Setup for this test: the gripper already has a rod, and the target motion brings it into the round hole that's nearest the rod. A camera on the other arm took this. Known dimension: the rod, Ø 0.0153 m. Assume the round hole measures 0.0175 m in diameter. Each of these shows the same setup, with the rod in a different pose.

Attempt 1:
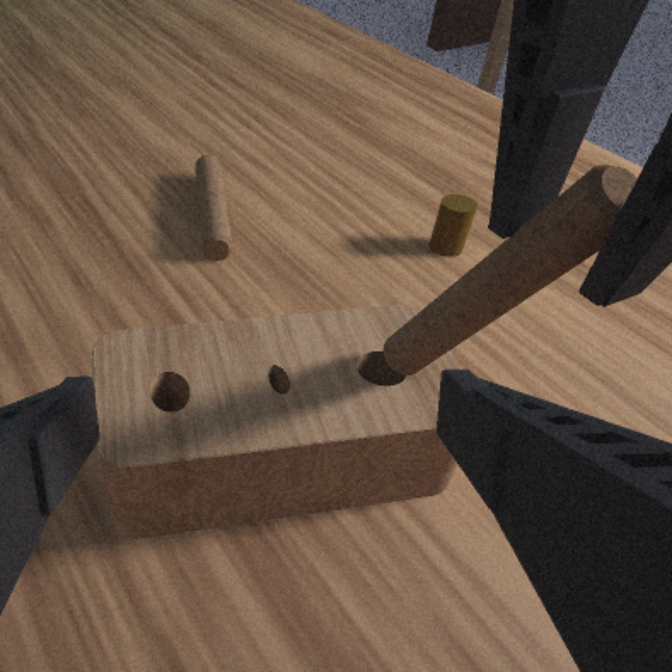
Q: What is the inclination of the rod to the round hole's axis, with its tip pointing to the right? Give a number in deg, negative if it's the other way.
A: -21
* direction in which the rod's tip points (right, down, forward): [-0.28, 0.29, 0.91]

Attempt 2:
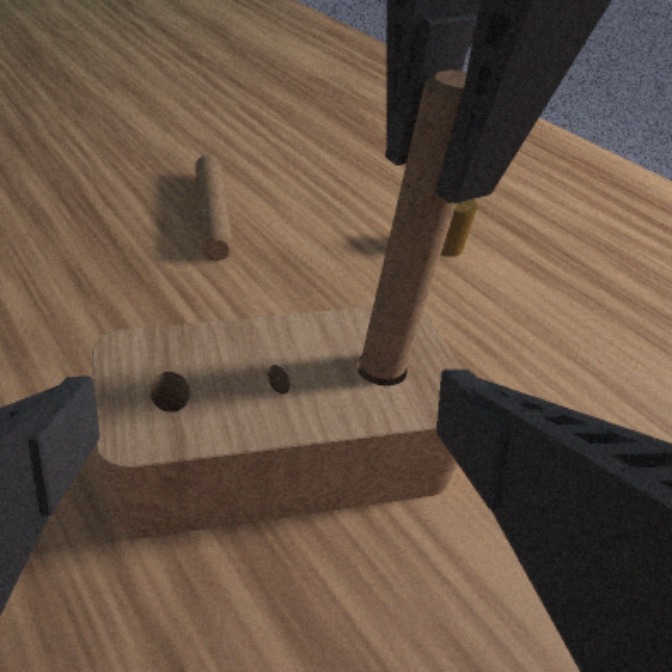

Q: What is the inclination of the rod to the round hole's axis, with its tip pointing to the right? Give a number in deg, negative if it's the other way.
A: 0
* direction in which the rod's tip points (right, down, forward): [-0.04, 0.68, 0.73]

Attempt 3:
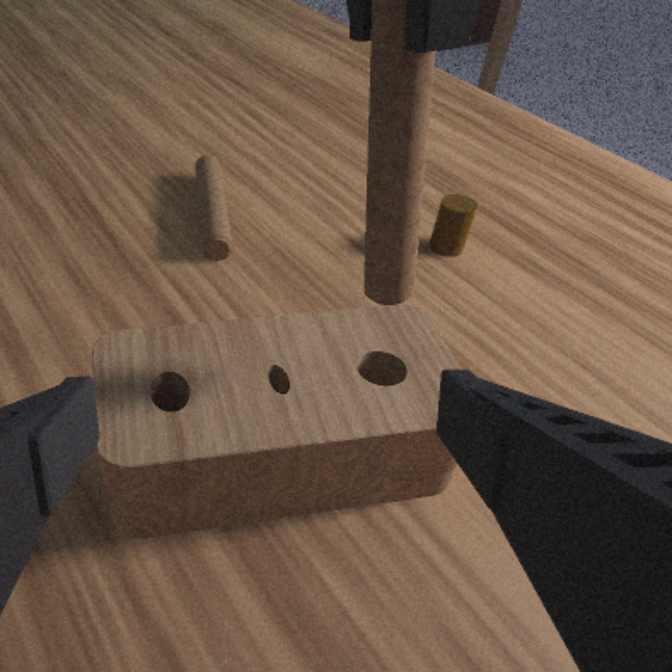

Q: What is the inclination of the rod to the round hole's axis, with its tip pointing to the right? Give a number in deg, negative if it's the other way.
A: 9
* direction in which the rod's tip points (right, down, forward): [0.09, 0.76, 0.64]

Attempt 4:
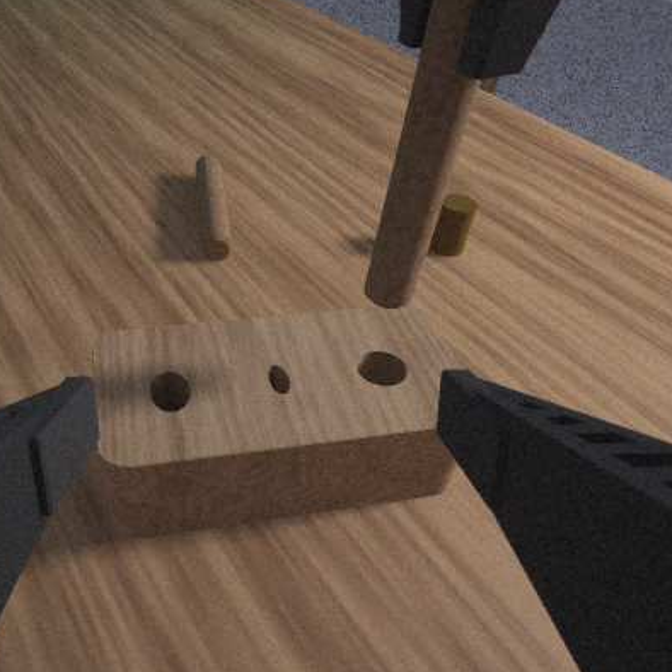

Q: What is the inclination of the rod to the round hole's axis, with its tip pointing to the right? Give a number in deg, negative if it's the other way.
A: -1
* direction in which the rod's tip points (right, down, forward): [-0.06, 0.68, 0.73]

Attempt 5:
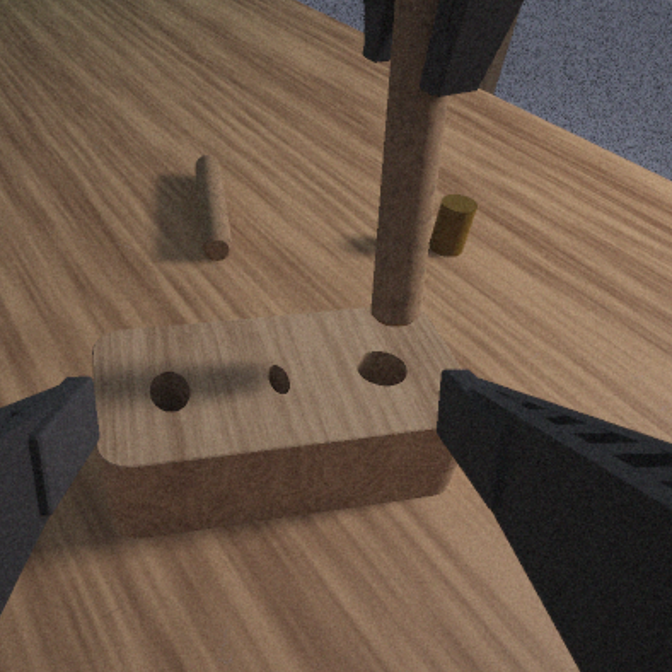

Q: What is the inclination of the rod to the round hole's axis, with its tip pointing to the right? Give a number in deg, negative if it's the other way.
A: 8
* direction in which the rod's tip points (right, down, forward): [0.04, 0.81, 0.59]
